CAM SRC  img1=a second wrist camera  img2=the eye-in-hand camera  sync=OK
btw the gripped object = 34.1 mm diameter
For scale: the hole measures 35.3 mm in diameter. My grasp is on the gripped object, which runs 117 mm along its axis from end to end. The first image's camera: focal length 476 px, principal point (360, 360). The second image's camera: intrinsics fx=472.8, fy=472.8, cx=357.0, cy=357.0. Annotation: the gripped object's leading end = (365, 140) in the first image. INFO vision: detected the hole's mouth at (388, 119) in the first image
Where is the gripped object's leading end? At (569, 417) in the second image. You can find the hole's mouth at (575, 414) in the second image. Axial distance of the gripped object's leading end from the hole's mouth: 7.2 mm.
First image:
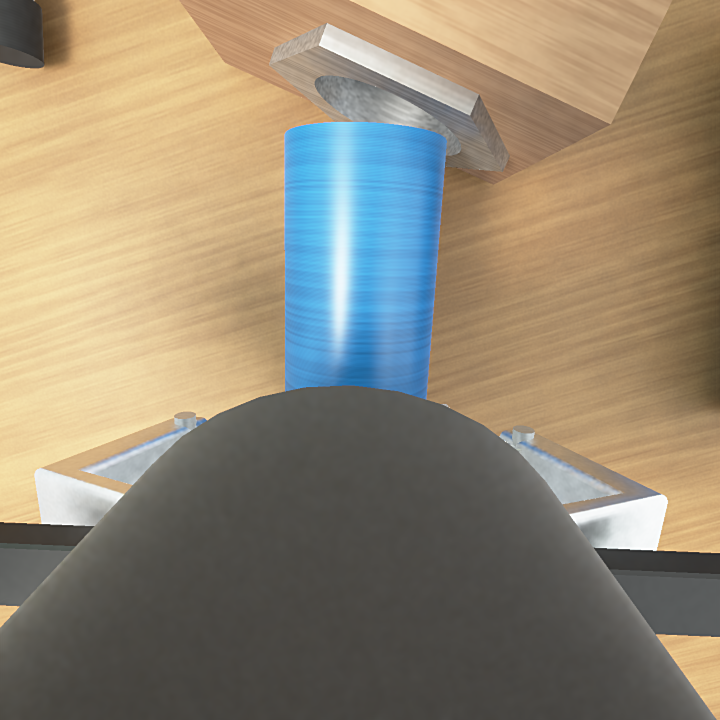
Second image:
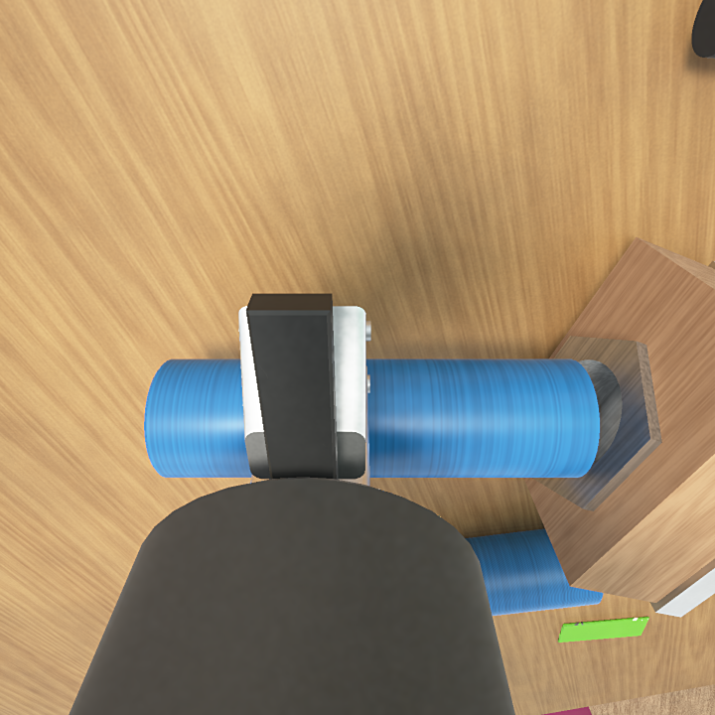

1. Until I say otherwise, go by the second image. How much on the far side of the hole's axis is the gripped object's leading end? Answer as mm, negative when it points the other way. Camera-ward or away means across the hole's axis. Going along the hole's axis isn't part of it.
-7

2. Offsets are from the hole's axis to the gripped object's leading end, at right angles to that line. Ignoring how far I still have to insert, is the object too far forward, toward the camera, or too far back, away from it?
It's too far forward.

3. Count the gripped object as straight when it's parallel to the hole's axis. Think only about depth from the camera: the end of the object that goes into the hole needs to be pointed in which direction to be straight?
Away from the camera

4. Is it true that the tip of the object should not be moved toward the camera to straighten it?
Yes

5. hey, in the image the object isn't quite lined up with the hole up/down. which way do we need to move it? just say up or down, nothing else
up

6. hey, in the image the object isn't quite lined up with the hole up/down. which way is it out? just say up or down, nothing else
down

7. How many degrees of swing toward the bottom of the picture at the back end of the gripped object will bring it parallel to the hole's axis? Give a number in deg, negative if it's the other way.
-16

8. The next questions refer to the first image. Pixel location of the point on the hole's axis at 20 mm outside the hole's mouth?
(353, 206)

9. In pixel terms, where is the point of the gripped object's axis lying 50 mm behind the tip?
(356, 366)

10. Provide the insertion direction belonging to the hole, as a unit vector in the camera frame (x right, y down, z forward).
[0.39, -0.90, -0.21]

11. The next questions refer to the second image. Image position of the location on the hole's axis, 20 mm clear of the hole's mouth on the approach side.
(520, 398)

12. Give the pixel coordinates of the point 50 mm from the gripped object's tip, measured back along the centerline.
(398, 417)

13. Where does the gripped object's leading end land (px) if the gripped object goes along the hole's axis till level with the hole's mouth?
(590, 423)

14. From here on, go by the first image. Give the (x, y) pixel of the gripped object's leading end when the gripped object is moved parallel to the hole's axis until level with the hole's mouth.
(379, 106)
